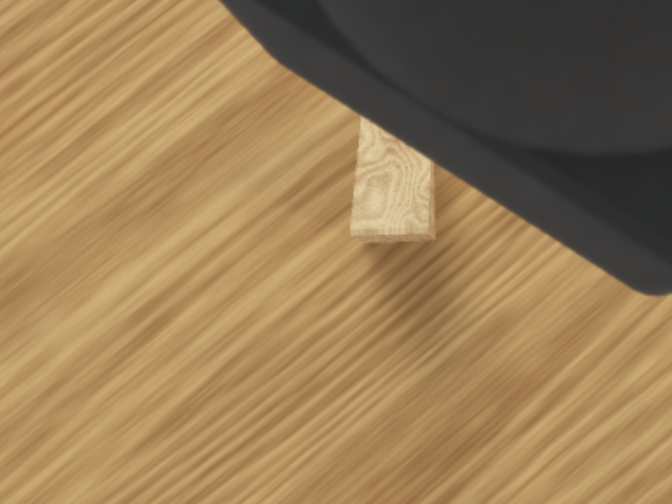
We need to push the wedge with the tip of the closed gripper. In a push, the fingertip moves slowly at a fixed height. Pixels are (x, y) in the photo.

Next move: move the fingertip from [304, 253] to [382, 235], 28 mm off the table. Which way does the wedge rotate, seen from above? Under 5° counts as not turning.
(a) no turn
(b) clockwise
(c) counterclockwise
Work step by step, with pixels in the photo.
In the photo, it goes mostly right.
The center of mass is at [395, 192]. Projected to the push's height, it's at [391, 188].
The push's line passes below the center of mass.
Pushing right, below the center of mass, turns it counterclockwise.
Answer: c
